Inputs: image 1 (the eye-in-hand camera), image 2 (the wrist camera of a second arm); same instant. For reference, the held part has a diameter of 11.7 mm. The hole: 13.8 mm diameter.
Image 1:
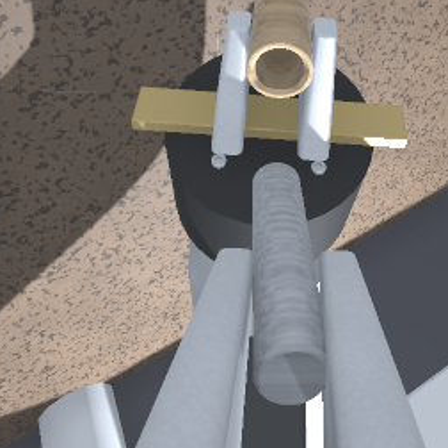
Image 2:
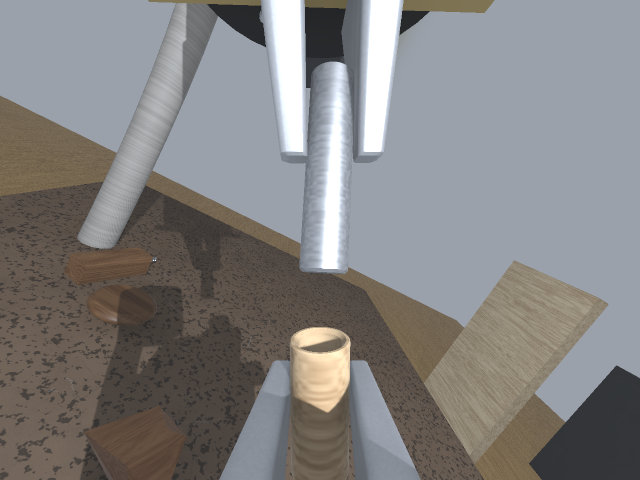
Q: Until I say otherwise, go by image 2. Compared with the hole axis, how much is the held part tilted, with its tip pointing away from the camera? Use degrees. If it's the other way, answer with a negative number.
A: -14.8
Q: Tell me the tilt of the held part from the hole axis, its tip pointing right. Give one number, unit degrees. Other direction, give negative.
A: -2.9
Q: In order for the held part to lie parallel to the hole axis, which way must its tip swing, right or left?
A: Right
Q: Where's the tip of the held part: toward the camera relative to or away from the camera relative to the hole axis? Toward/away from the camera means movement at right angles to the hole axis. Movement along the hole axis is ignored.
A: Toward
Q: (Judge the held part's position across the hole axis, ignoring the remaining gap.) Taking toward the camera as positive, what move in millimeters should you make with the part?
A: -16.1 mm
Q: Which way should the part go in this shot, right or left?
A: It should go left.
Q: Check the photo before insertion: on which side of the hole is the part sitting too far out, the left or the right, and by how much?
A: The right, 0.9 mm
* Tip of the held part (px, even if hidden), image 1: (276, 182)
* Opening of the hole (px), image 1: (279, 71)
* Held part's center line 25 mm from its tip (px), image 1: (282, 252)
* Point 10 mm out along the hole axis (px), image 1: (279, 93)
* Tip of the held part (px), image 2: (323, 272)
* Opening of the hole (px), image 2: (319, 338)
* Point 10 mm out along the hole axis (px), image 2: (319, 307)
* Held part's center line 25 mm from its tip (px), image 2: (328, 172)
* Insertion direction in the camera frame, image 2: [0.00, 0.99, 0.11]
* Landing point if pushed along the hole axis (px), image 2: (323, 369)
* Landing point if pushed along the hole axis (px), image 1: (278, 117)
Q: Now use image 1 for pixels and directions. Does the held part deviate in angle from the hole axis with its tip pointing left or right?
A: Left
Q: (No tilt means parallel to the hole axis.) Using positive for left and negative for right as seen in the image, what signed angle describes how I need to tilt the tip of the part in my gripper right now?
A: -3.8°
